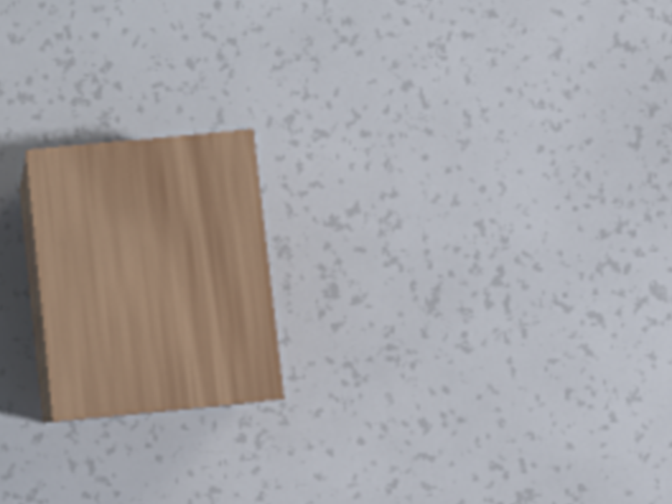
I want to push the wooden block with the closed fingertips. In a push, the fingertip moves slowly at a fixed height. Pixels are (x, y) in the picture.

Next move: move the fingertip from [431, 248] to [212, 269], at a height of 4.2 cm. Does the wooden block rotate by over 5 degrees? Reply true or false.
false
